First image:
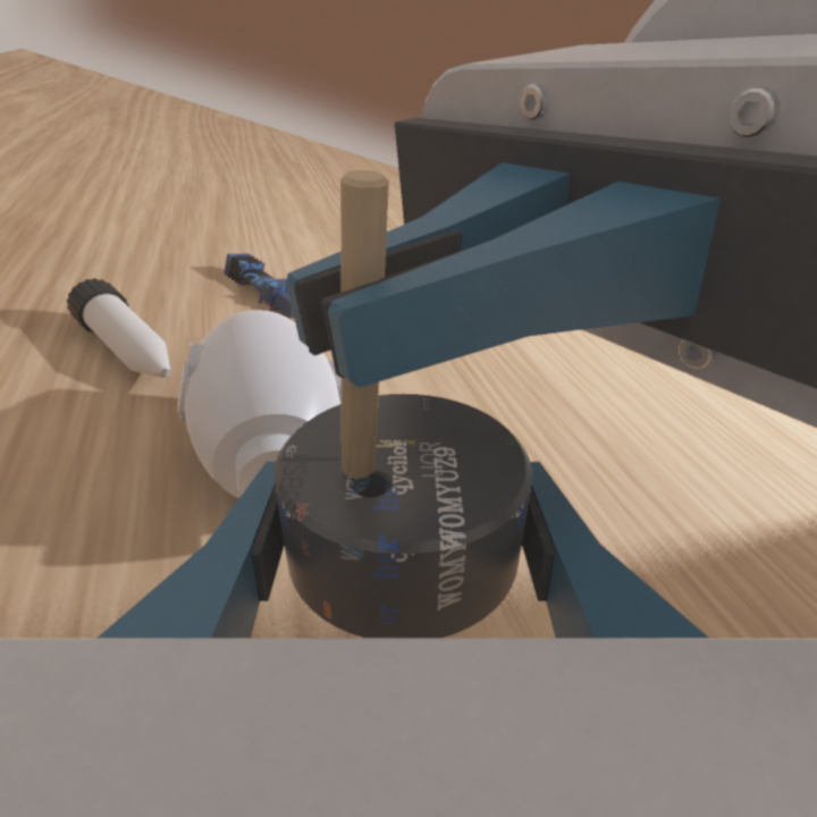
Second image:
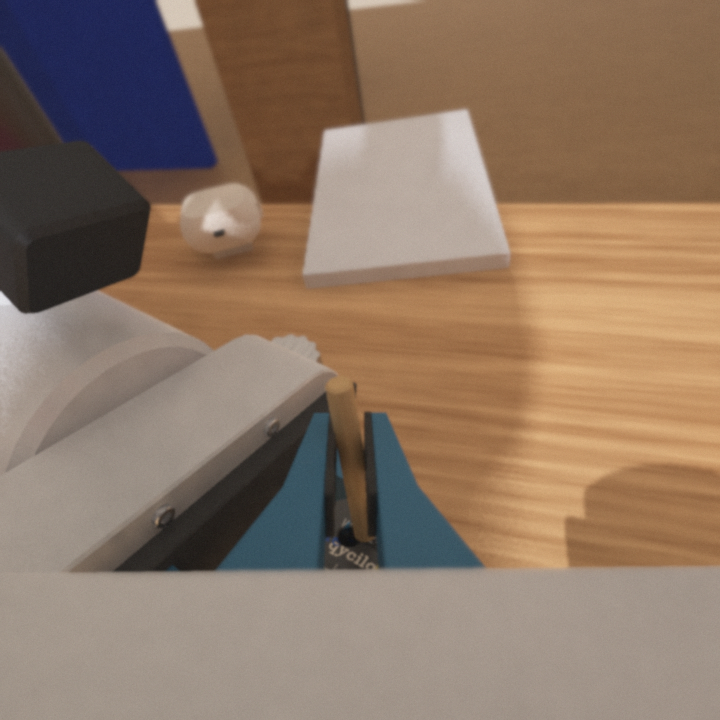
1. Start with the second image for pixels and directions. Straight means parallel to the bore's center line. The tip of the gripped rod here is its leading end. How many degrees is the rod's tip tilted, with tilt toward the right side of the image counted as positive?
7°
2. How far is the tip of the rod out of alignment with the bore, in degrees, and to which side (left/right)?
7 degrees, right
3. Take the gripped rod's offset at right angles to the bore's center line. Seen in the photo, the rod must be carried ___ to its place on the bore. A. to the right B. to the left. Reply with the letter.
B
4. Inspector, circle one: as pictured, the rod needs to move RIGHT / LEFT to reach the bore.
Left
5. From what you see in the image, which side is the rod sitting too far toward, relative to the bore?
The right
